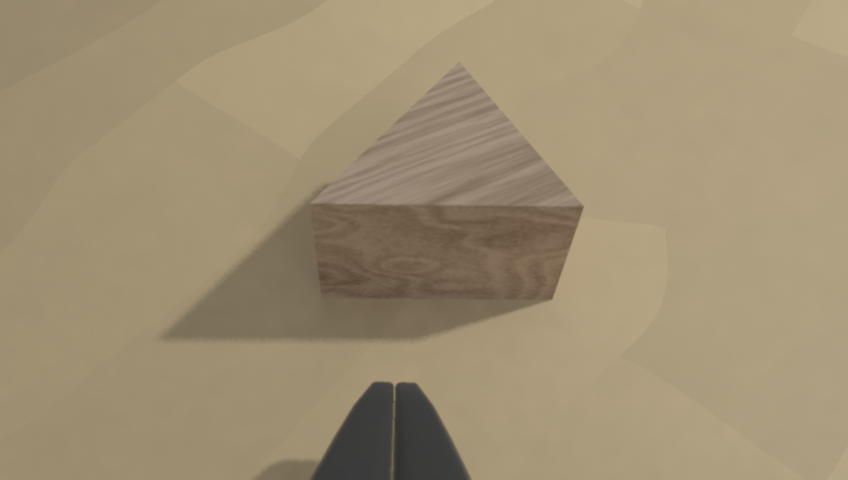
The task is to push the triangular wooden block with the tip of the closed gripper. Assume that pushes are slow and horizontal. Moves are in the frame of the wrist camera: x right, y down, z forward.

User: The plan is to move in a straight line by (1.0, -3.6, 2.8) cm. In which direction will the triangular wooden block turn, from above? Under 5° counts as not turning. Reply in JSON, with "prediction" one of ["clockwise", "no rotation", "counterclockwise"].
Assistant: {"prediction": "no rotation"}

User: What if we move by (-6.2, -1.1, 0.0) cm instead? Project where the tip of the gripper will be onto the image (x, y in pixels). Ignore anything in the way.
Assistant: (101, 349)

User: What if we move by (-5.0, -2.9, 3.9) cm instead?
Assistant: (210, 260)

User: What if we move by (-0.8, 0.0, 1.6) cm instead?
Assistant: (364, 385)

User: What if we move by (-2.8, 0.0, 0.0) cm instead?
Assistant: (260, 400)
